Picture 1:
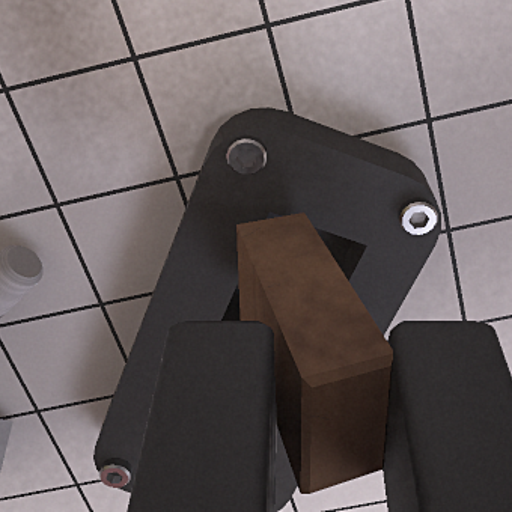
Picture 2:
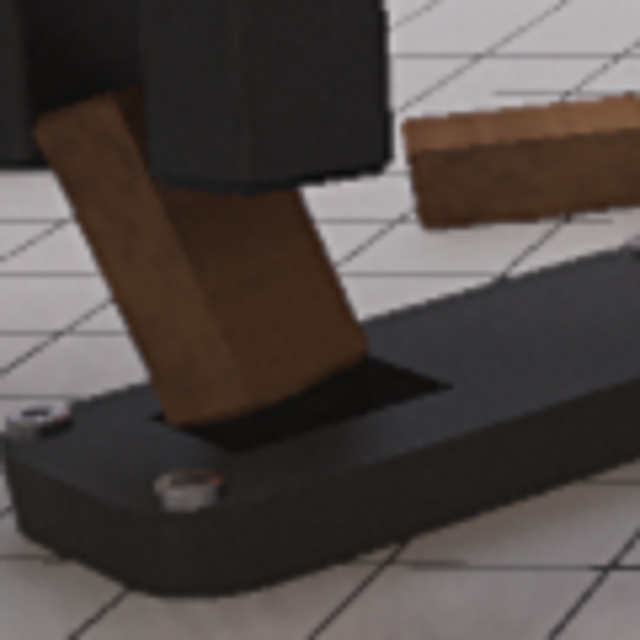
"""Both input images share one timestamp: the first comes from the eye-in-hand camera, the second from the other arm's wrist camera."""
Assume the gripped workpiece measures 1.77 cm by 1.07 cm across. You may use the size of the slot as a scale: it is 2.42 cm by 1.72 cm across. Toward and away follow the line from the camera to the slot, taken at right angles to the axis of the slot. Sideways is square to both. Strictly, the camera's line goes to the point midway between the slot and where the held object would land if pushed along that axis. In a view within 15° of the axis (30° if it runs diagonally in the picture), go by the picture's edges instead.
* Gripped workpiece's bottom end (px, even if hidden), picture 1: (270, 263)
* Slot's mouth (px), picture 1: (291, 286)
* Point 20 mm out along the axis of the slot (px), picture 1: (291, 380)
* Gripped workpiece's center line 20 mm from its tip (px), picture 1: (314, 356)
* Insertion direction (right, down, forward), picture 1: [-0.01, -0.35, 0.94]
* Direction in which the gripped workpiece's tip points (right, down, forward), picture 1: [-0.32, -0.35, 0.88]
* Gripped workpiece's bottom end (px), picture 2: (276, 393)
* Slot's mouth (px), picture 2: (303, 401)
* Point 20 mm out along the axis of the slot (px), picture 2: (264, 209)
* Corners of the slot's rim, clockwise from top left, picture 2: (145, 417), (364, 352), (456, 386), (236, 455)
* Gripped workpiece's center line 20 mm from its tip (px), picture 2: (187, 199)
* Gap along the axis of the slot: 3.7 mm
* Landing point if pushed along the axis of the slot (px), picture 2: (283, 429)
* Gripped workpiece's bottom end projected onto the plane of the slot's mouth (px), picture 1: (271, 250)

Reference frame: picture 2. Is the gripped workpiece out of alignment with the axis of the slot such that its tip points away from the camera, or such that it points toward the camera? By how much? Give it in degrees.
13° toward

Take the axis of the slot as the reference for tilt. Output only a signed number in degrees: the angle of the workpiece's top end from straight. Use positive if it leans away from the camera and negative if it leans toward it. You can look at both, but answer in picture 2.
13

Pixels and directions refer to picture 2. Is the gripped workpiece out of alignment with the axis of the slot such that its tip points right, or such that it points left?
Right

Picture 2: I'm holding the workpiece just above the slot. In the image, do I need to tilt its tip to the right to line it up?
No

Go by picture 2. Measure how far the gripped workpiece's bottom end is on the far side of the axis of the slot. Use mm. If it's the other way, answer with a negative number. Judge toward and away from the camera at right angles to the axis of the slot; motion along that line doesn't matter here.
-7.6

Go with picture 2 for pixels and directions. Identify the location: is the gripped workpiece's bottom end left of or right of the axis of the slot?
Left

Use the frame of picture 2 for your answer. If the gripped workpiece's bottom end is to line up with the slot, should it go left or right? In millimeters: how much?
2.3 mm right

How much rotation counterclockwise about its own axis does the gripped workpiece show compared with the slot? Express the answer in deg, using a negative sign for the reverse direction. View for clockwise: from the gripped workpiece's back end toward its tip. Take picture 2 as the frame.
22

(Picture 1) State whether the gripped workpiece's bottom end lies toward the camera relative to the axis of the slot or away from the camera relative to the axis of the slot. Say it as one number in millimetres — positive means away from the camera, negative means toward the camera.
-7.2
